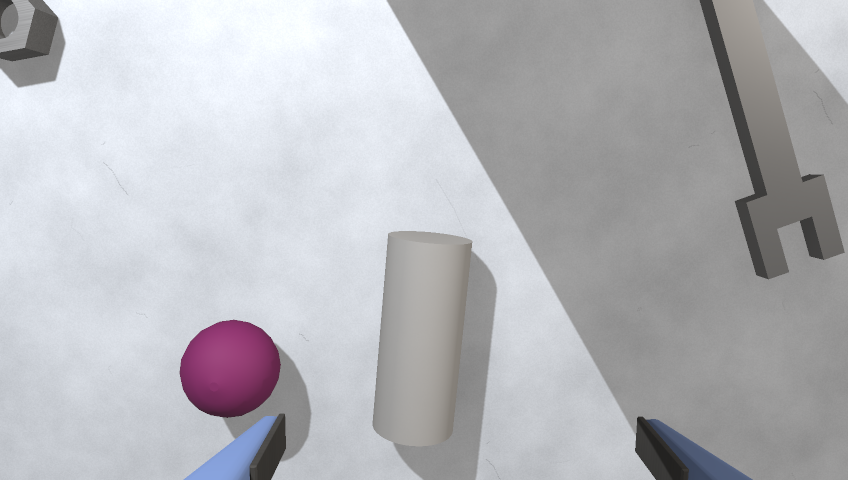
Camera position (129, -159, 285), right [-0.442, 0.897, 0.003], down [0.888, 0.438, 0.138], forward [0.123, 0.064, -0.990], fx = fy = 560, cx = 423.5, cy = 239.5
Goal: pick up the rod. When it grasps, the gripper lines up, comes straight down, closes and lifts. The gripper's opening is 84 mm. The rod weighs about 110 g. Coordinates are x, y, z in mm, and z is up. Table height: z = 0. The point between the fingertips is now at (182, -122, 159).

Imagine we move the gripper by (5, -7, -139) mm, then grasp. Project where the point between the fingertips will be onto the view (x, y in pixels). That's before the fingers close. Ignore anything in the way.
(423, 297)

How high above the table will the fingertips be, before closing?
19 mm

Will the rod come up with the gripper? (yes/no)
yes

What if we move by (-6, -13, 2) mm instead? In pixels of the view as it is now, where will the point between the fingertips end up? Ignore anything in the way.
(422, 391)

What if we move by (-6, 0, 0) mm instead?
(471, 412)

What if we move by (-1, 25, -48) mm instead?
(521, 391)

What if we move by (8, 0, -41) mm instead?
(440, 391)

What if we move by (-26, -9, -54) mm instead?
(459, 276)

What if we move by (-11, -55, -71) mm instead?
(323, 246)

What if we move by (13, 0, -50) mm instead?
(432, 393)
